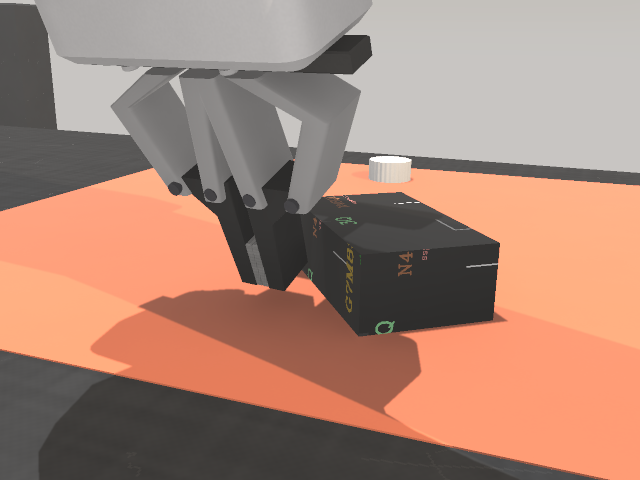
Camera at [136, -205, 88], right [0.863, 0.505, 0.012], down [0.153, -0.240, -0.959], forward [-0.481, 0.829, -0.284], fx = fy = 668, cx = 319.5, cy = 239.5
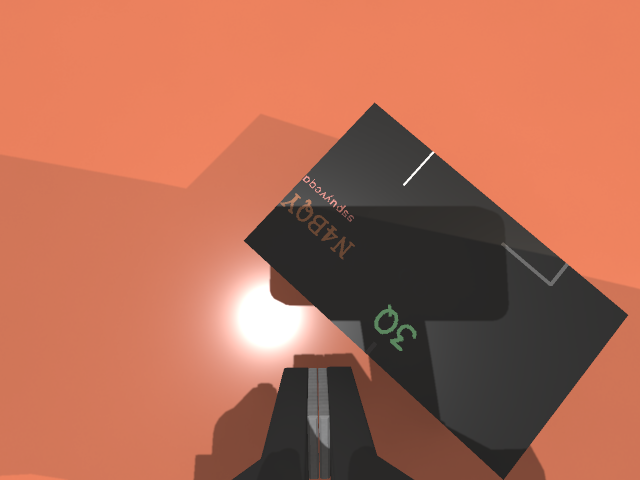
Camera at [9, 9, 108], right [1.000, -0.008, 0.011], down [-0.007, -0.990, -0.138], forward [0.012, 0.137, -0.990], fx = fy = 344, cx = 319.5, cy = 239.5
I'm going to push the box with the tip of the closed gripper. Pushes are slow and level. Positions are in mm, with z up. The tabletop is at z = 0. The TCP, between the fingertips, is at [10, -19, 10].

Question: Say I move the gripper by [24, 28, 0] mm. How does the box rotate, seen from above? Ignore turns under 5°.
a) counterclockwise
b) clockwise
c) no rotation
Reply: c
